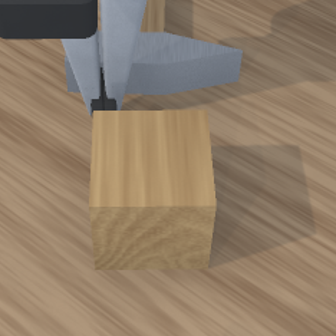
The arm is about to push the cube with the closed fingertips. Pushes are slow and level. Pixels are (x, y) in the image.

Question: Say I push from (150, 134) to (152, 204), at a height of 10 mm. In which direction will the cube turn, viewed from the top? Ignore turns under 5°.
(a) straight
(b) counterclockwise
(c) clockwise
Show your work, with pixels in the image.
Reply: In the image, it goes mostly down.
The center of mass is at (150, 190). Projected to the push's height, it's at (150, 210).
The push's line passes through the center of mass.
Pushing down, through the center of mass, slides it with almost no turn.
Answer: a
